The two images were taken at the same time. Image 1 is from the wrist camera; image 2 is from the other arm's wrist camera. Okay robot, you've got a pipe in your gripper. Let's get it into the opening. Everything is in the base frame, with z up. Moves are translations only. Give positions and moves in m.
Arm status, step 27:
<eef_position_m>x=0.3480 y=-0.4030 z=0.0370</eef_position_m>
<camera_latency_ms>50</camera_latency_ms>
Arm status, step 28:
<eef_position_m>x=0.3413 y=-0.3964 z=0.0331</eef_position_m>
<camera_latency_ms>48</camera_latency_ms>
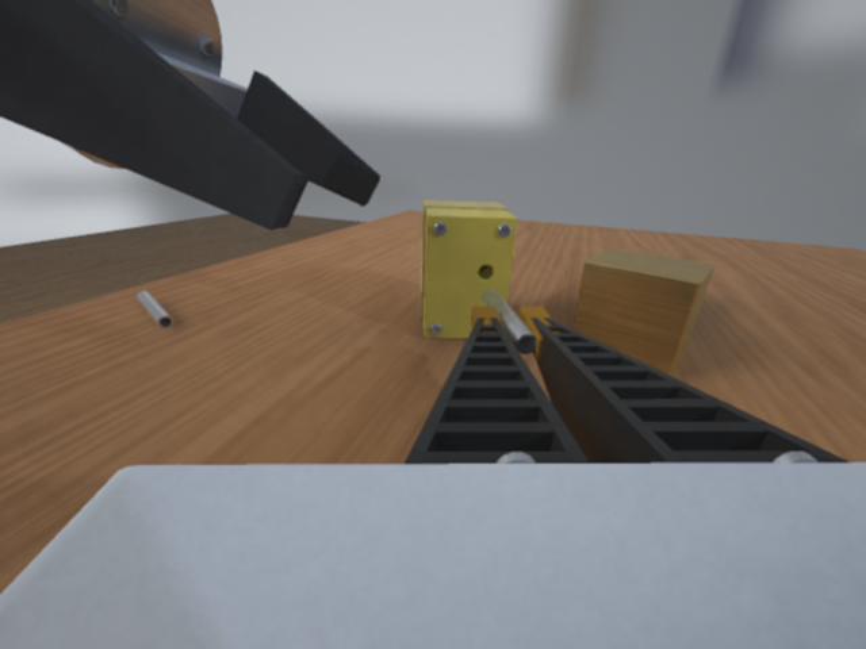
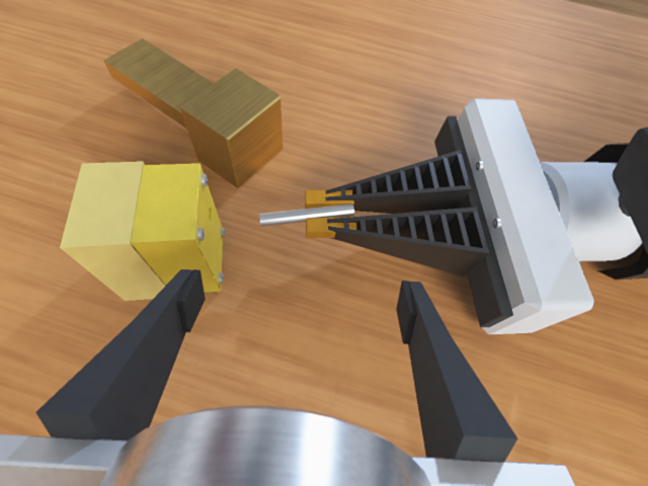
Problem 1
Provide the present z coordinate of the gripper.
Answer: 0.0331 m

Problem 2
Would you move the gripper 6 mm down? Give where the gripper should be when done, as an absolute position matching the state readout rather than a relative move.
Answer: x=0.3413 y=-0.3964 z=0.0271

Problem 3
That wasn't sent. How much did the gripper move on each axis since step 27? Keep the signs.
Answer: x=-0.0067 y=0.0066 z=-0.0039
